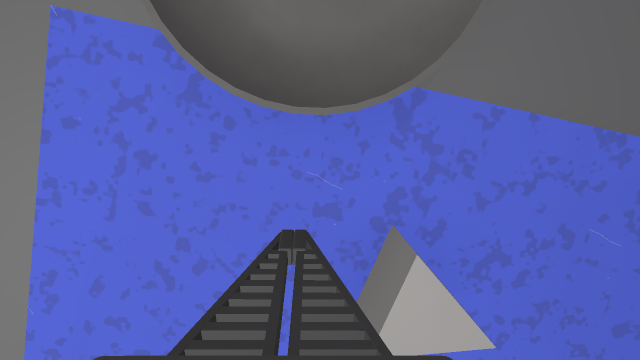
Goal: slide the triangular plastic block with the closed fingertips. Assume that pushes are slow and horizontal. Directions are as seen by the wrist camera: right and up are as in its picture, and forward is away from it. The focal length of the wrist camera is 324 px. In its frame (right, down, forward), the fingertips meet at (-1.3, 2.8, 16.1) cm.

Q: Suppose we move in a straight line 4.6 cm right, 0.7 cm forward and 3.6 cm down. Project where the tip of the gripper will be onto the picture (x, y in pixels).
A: (384, 303)

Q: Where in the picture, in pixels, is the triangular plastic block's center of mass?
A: (412, 296)

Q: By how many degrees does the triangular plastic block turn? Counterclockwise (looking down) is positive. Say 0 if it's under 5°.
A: 47
